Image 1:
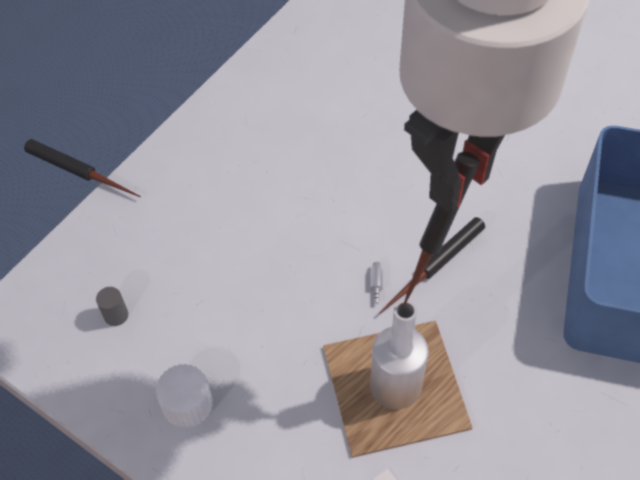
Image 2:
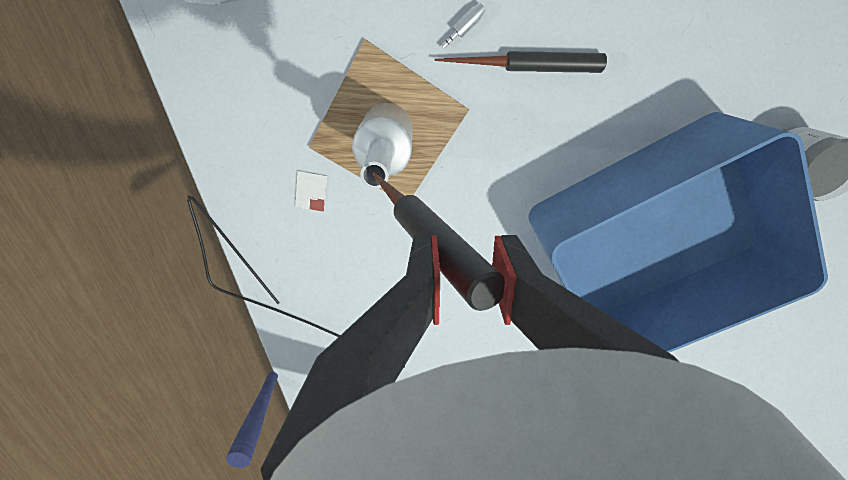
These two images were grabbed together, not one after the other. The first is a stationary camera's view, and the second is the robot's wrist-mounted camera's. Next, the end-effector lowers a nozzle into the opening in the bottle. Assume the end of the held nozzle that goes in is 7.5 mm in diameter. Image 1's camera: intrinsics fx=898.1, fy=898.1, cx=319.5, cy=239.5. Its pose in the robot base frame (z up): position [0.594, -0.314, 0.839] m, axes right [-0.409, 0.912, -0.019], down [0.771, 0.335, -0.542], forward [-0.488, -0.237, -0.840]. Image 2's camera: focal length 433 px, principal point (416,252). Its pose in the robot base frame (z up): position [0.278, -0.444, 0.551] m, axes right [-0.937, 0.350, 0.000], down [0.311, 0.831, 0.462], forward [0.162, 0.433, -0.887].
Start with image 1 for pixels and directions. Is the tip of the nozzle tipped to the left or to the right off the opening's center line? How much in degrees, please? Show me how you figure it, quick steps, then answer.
Tip at (403,305)
50 mm back along its center line: (427,250)
If it were straight, that would be at (408,265)
The difference has a component of 17.6 px to the right
At about 1.67 px/mm, that's 17.6 / 1.67 = 10.5 mm
Its tail end leans asin(10.5 / 50) = 12° that way, so its tip points to the left
Answer: 12° left
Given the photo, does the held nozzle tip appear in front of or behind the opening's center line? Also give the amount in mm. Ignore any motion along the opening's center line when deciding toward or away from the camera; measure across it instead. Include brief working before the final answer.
Image 1: tip at (403,305), opening at (405,310)
Image 2: tip at (373,173), opening at (374,175)
Let g be the gap along the axis, d the offset away from image 1's camera, and s the offset to the right in image 1
s ≈ -1.6 mm
In image 1 it looks 2.7 mm out along the axis: 0.48 g + 0.88 d = 2.7
In image 2 it looks -0.7 mm out along the axis: 0.31 g - 0.76 d + 0.57 s = -0.7
Solving: g = 3.5 mm, d = 1.2 mm
Answer: 1.2 mm behind
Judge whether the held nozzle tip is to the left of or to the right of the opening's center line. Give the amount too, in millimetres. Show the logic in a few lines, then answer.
Tip at (403,305), opening at (405,310)
Gap along the axis ≈ 3.4 mm
Pushed straight in, it lands at (403,308)
Its miss has a component of 2.4 px to the left
Scale that way ≈ 1.56 px/mm
Offset = 2.4 / 1.56 = 1.5 mm
Answer: 1.5 mm left
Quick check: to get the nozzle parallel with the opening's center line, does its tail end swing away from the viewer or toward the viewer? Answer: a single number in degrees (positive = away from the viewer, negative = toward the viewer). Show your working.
If it were straight, the nozzle would be seen about 29° from end-on
It's seen about 47° from end-on
Its tail end leans 47 - 29 = 18° away from the viewer, so its tip points toward the viewer
Answer: -18
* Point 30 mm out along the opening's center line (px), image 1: (408,287)
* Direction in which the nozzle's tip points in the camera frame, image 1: [-0.23, 0.72, 0.65]
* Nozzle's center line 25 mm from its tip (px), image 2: (388,188)
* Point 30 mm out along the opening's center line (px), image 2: (369,194)
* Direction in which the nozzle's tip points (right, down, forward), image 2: [-0.35, -0.44, 0.83]
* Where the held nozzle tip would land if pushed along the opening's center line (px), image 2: (374,171)
